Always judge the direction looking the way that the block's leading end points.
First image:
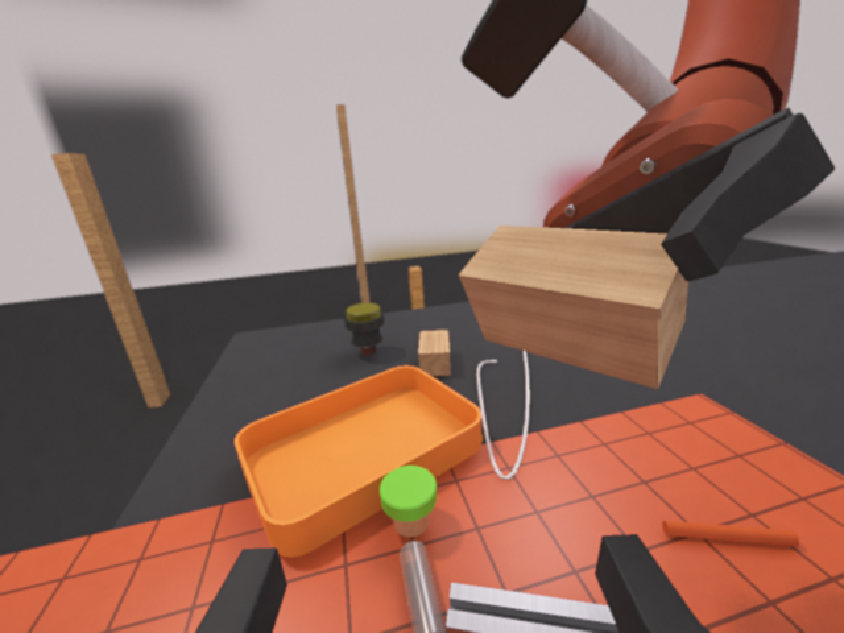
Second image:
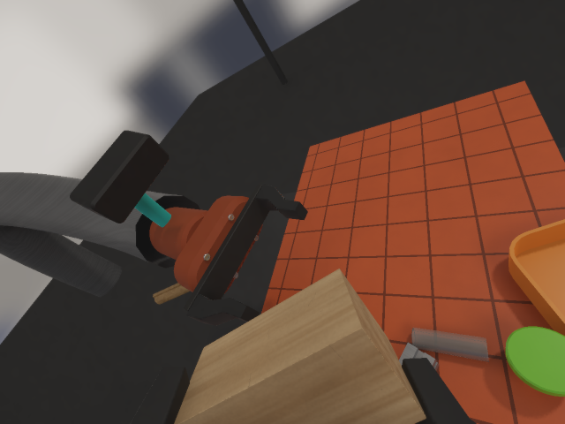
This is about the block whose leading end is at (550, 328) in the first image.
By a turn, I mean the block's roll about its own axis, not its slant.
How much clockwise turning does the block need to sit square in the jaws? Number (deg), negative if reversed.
32

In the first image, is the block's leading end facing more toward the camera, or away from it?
Toward
